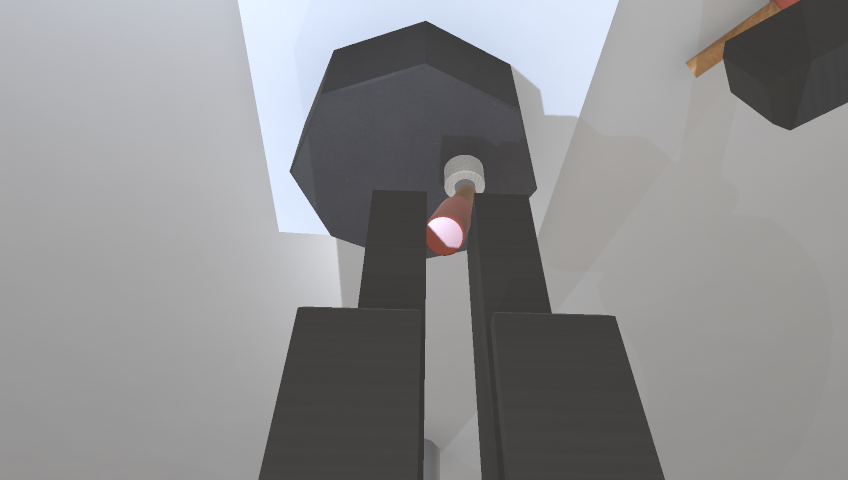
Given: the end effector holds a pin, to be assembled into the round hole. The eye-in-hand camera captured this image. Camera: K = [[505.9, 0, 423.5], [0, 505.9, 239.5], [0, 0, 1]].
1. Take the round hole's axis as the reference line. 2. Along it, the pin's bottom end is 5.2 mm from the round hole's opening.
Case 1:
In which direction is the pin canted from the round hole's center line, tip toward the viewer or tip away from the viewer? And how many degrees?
Away, 31 degrees
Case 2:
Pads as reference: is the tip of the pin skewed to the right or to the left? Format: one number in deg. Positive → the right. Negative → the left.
+11
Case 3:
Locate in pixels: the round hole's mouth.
(464, 187)
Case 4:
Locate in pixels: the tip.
(466, 194)
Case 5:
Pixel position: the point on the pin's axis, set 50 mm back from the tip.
(447, 229)
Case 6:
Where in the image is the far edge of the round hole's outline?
(465, 195)
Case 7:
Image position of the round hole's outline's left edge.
(454, 188)
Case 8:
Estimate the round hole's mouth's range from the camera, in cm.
18.2 cm
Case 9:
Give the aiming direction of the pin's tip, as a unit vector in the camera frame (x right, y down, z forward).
[0.18, -0.26, 0.95]
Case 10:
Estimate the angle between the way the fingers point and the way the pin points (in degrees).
32 degrees
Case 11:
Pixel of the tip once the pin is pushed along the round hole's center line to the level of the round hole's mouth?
(465, 185)
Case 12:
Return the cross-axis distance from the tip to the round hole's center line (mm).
1.0 mm
